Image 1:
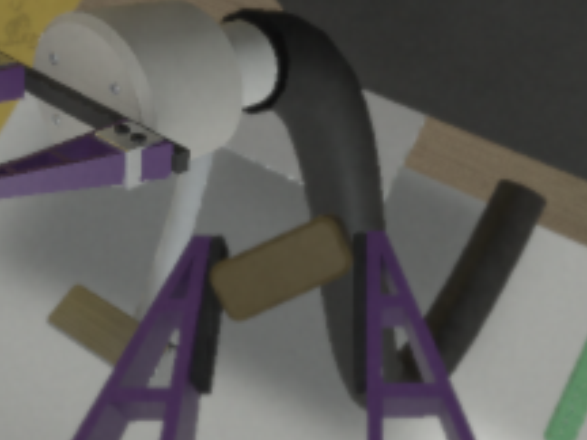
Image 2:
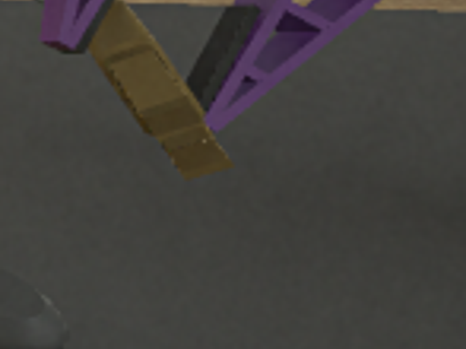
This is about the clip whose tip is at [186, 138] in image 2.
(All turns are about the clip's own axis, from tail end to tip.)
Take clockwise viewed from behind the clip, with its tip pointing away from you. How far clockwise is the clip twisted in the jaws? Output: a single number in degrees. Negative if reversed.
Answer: -24

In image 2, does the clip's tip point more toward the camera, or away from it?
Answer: toward

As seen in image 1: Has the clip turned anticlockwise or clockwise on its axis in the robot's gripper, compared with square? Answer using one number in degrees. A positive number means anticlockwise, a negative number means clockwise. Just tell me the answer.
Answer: 24

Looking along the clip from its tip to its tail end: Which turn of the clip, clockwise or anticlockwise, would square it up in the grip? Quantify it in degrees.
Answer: 24 deg anticlockwise
